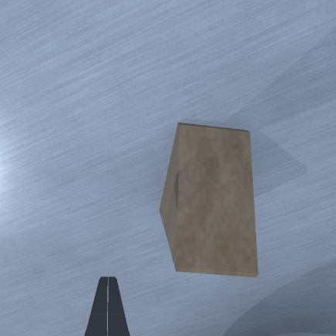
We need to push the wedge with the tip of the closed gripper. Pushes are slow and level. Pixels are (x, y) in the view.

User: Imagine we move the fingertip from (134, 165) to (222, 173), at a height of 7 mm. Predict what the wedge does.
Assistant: It slides, and turns clockwise by about 45° (seen from above).
